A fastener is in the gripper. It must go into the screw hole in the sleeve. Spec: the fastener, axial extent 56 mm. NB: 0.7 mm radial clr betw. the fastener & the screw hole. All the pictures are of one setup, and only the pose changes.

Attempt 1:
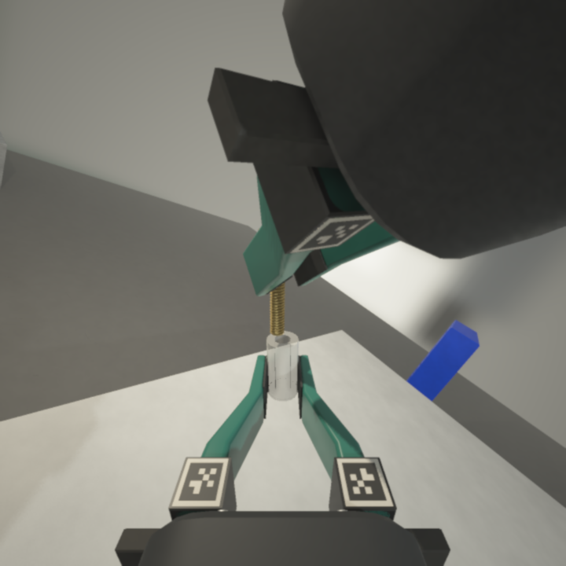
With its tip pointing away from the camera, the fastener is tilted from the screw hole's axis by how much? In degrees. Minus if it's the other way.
-0.7

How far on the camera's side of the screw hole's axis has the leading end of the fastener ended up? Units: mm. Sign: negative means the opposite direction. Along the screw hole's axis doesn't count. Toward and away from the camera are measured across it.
4.7

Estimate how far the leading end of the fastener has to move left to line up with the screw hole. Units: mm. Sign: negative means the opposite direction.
-3.0

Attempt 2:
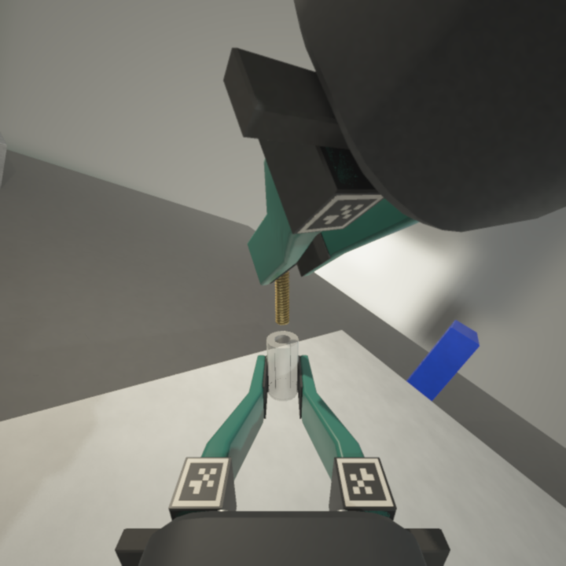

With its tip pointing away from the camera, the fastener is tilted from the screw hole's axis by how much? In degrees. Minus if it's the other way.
0.0

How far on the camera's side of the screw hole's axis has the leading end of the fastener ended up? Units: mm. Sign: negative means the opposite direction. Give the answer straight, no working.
0.0

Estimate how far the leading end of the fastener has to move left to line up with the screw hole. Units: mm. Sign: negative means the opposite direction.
0.0

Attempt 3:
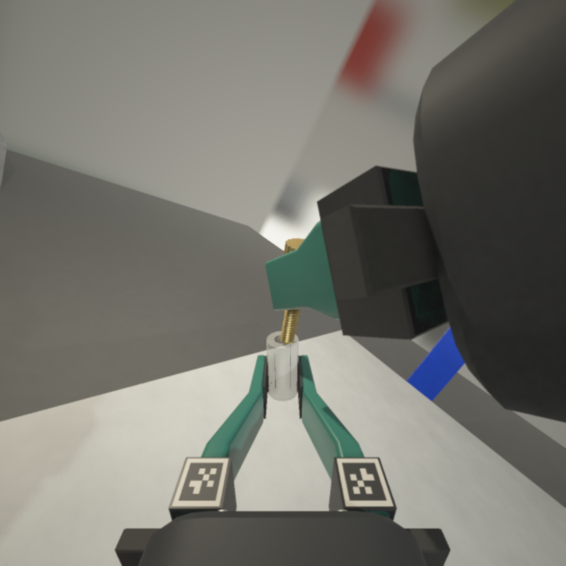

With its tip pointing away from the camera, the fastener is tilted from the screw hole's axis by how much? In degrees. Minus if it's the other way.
8.0

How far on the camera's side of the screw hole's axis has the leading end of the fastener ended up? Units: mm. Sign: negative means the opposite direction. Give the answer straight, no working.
3.9

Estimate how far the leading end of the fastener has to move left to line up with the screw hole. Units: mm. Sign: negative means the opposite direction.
2.5

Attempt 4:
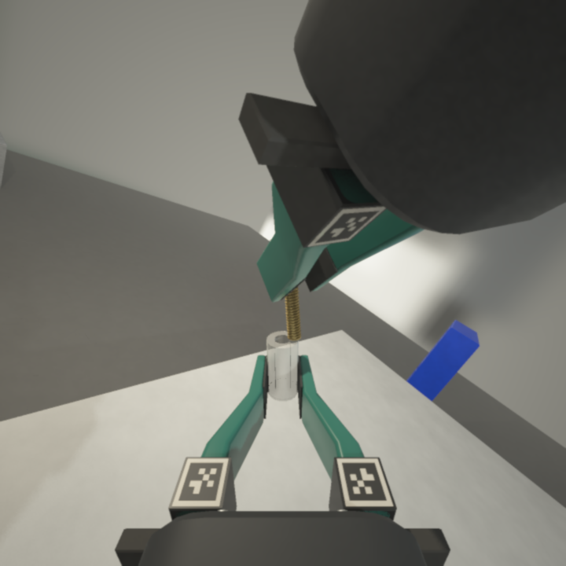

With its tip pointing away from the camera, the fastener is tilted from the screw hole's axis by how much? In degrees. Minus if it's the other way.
-4.5

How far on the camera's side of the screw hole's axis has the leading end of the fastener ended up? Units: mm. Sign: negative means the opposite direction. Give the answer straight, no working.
0.9

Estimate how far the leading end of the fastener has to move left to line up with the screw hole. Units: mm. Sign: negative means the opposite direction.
6.8

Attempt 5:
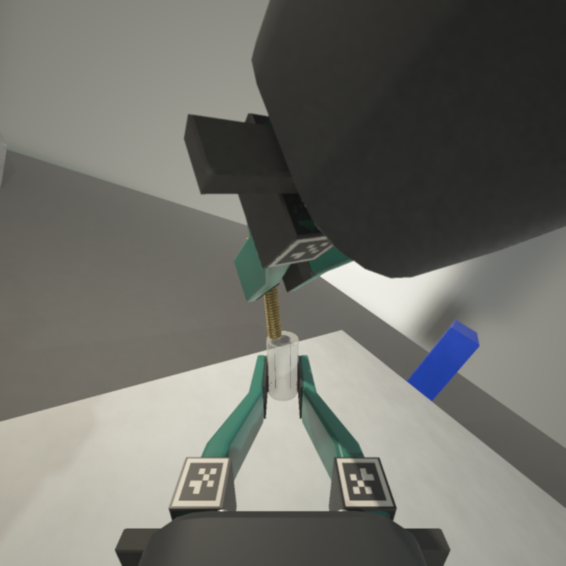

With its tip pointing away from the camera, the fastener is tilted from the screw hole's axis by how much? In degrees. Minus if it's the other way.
-2.5

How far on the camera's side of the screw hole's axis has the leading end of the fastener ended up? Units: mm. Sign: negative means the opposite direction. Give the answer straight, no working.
1.3

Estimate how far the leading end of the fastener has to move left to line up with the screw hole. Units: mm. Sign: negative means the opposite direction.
-4.2

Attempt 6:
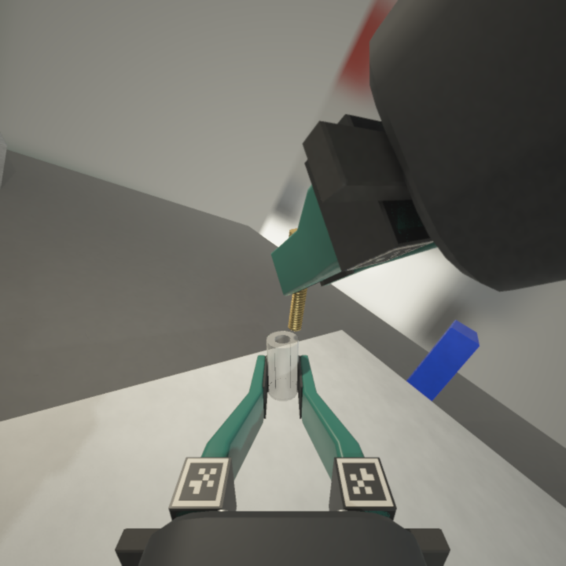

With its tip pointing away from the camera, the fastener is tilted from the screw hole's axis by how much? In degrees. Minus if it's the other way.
4.7

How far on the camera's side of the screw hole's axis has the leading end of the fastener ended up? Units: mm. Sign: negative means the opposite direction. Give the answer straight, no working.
-3.9

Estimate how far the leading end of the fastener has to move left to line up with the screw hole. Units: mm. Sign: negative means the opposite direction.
7.0

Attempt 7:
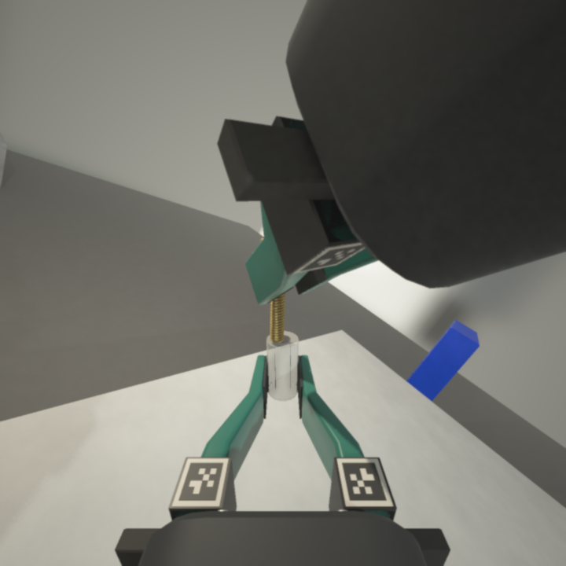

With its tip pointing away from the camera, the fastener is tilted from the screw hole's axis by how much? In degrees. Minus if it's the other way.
-0.7

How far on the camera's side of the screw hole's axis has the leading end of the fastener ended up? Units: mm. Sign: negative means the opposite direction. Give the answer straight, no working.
2.7

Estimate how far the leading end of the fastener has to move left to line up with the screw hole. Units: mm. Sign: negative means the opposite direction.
-3.2

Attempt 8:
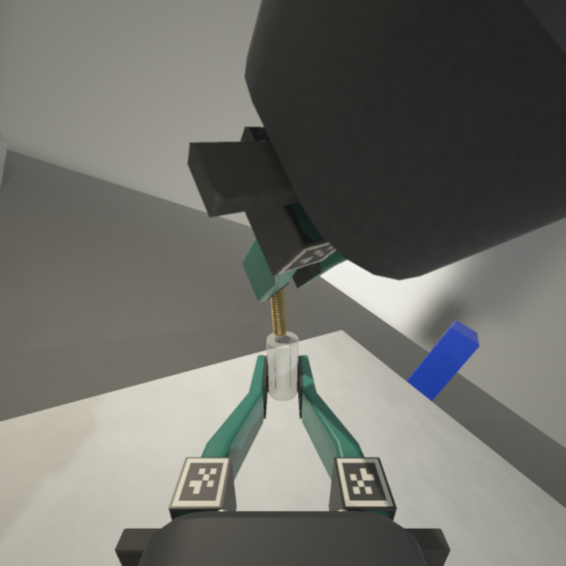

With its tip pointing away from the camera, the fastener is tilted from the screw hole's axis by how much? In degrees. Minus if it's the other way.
1.6

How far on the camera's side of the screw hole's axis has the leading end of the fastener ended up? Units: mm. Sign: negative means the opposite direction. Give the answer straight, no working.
-2.6

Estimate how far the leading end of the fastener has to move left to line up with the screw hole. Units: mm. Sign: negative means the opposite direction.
-1.4
